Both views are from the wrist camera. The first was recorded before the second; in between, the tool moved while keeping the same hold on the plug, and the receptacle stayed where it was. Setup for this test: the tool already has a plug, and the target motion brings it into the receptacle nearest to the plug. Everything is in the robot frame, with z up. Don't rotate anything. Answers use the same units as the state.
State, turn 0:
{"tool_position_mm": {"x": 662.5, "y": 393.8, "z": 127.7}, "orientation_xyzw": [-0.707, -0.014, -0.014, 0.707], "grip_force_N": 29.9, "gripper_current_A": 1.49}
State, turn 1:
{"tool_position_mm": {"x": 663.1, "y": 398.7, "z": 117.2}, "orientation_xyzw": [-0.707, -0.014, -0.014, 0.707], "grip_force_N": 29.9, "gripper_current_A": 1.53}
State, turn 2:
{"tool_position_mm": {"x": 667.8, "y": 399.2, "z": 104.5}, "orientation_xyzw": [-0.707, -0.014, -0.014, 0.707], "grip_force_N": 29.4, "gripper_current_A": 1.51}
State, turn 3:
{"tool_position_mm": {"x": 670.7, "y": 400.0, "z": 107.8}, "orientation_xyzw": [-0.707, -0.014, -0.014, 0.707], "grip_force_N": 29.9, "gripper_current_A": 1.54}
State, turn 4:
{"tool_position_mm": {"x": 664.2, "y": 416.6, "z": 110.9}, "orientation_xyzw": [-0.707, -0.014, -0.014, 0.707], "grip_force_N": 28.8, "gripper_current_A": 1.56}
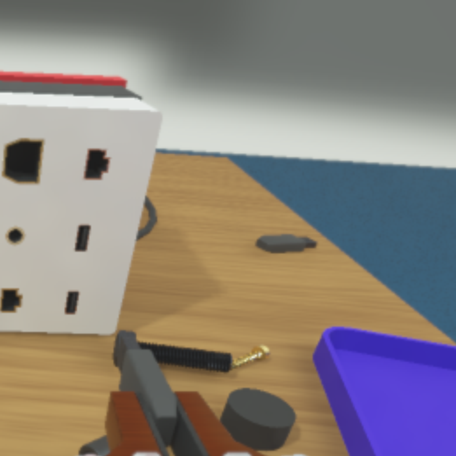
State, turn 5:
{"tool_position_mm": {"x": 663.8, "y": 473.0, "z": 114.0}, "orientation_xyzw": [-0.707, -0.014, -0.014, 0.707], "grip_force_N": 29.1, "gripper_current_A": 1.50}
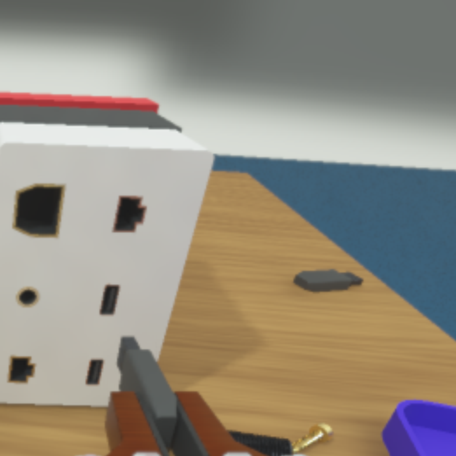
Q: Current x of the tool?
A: 663.8 mm
